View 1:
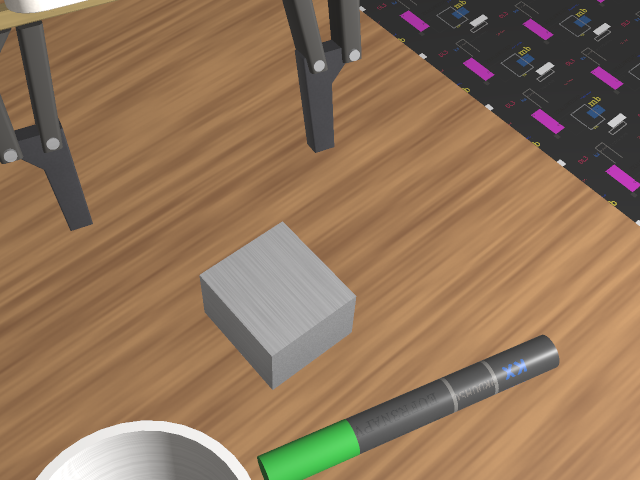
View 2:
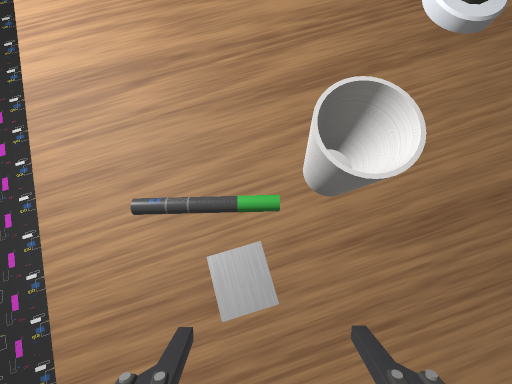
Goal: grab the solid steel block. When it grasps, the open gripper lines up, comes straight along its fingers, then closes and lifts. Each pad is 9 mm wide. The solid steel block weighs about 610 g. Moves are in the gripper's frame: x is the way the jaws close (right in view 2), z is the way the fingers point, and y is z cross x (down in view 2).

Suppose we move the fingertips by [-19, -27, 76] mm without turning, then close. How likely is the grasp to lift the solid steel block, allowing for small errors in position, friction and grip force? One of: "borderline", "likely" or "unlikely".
borderline

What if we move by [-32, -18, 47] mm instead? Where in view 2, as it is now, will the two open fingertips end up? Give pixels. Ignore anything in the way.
[165, 271] and [287, 271]

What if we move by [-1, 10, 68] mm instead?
[211, 293] and [320, 292]

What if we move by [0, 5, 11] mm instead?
[197, 330] and [344, 329]

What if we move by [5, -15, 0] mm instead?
[200, 309] and [360, 308]

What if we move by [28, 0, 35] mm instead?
[243, 302] and [371, 301]

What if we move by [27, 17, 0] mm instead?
[239, 361] and [395, 359]

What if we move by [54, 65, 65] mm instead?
[275, 354] and [382, 354]
